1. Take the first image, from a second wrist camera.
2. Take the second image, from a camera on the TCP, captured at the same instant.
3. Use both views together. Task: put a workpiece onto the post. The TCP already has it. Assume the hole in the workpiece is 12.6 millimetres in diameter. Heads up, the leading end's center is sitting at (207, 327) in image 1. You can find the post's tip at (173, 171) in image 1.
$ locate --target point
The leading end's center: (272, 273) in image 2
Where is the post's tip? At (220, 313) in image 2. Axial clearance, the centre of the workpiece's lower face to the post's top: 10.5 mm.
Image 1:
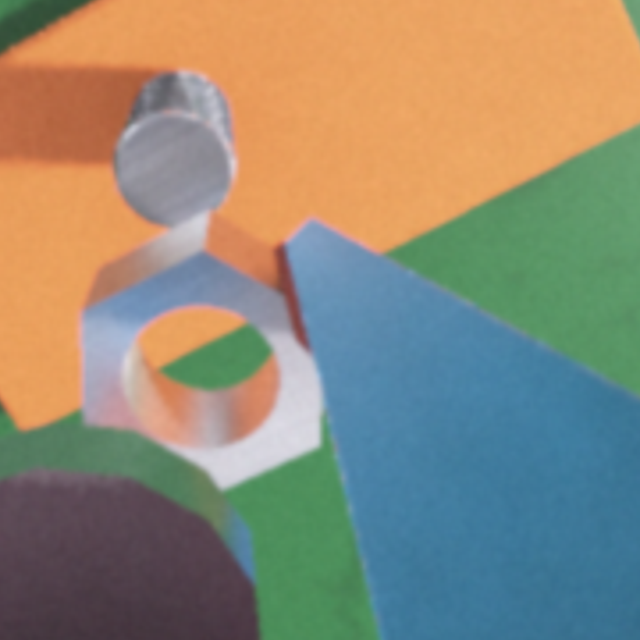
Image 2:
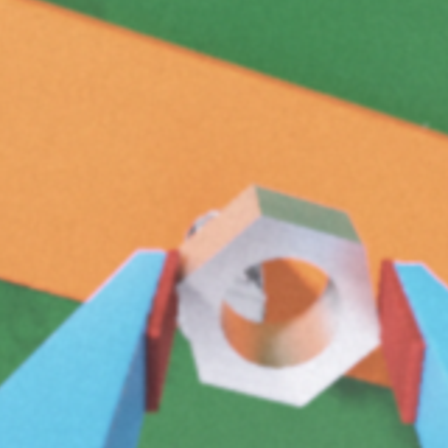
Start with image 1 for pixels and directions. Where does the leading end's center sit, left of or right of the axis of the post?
right
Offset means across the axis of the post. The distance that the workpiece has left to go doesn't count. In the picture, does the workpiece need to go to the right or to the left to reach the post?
It needs to go to the left.
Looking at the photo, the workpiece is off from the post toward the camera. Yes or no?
No
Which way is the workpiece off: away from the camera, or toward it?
away
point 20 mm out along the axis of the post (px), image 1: (164, 237)
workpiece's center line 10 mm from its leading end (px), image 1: (201, 379)
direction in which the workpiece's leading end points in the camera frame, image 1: [0.04, -0.34, 0.94]
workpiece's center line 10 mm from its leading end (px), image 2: (281, 313)
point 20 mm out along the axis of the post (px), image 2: (217, 398)
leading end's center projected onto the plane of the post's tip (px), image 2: (268, 239)
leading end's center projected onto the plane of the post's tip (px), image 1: (208, 284)
